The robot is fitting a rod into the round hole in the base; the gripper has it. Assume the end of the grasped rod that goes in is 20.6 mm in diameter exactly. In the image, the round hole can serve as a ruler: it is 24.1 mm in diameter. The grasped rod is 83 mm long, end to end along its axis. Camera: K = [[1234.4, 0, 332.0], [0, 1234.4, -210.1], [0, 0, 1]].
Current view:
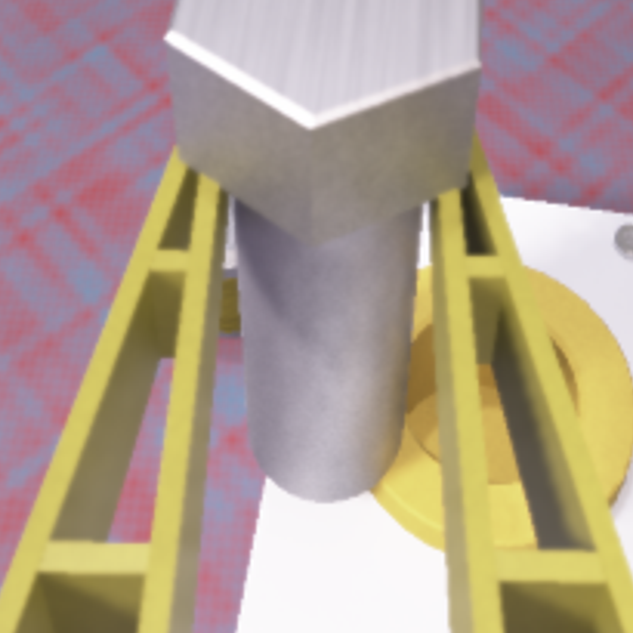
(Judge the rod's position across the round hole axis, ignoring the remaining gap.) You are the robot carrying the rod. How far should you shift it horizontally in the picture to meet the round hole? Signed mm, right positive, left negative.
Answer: +21 mm
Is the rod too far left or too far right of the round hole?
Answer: left
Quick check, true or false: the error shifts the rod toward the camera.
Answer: True
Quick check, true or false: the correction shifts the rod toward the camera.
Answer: False
